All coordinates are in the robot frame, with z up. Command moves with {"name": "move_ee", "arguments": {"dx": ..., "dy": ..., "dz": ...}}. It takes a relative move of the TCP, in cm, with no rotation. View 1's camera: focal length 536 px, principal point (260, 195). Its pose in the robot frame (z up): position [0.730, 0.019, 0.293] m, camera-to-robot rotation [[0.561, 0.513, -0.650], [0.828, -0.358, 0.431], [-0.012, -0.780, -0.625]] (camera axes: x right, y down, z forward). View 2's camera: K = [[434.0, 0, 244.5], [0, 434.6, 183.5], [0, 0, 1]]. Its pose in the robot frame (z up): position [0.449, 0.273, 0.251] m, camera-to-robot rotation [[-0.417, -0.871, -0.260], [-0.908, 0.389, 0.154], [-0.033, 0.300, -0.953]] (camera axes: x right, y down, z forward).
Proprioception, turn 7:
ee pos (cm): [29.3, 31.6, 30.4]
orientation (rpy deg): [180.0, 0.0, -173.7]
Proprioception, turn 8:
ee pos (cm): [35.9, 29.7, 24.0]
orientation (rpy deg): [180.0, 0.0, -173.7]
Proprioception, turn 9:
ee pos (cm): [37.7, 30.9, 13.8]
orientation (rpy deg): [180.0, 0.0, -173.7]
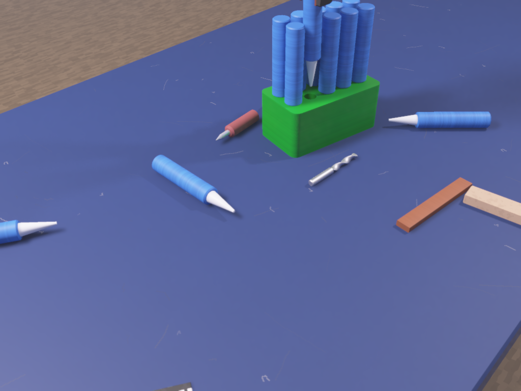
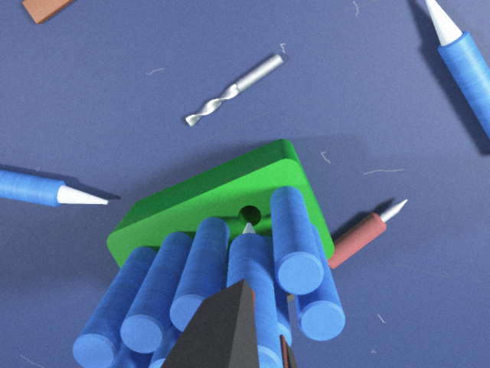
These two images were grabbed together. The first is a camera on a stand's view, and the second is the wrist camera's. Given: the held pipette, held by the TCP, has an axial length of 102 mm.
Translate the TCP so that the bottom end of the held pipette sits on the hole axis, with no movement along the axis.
{"name": "move_ee", "arguments": {"dx": 0.0, "dy": 0.0, "dz": 0.0}}
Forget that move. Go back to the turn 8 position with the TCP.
{"name": "move_ee", "arguments": {"dx": -1.8, "dy": -1.2, "dz": 10.2}}
